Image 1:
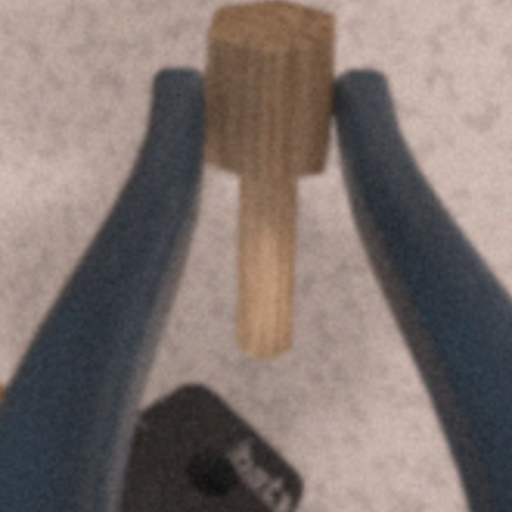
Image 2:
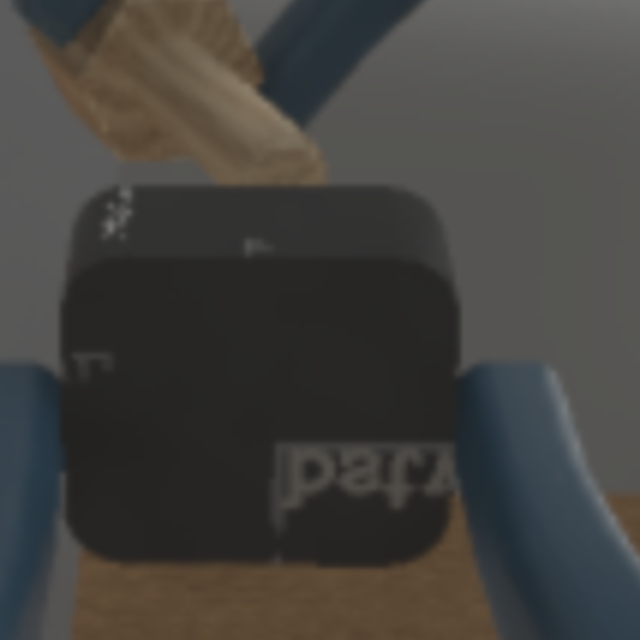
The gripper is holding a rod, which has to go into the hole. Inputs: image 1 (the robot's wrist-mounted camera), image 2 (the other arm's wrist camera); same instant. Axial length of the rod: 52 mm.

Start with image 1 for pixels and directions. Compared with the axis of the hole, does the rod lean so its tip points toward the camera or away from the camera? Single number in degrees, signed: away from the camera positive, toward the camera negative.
-10

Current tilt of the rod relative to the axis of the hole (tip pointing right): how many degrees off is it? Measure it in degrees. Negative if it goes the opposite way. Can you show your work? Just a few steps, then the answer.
Tip at (264, 347)
50 mm back along its center line: (272, 34)
If it were straight, that would be at (363, 88)
The difference has a component of 106.5 px left
At about 7.61 px/mm, that's 106.5 / 7.61 = 14.0 mm
Its rear end leans asin(14.0 / 50) = 16° that way, so its tip points right
Answer: +16
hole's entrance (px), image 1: (212, 472)
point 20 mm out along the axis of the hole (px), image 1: (243, 392)
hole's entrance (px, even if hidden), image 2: (286, 313)
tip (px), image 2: (285, 181)
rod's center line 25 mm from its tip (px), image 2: (195, 100)
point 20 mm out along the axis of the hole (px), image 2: (282, 221)
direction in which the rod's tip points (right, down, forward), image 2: [0.30, 0.37, -0.88]
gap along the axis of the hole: 30.6 mm
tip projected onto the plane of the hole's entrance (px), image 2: (292, 317)
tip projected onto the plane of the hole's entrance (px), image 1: (215, 473)

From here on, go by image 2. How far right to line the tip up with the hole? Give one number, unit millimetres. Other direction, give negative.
-0.4

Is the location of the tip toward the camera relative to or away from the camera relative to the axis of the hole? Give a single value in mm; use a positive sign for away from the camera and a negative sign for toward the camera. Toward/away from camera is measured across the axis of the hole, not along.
+0.4

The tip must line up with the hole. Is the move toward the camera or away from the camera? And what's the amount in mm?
0.4 mm toward
